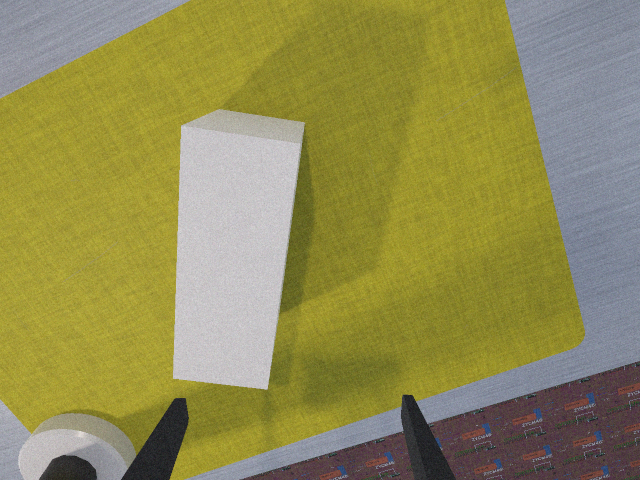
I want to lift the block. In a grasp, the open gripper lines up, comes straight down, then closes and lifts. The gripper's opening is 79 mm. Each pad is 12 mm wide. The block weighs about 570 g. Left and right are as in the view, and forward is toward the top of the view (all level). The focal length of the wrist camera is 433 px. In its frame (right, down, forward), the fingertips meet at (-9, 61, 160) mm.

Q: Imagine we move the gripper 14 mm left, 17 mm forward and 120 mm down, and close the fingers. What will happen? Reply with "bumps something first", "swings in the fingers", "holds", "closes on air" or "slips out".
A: bumps something first

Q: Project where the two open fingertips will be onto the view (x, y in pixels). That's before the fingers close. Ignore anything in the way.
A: (215, 243) and (344, 241)
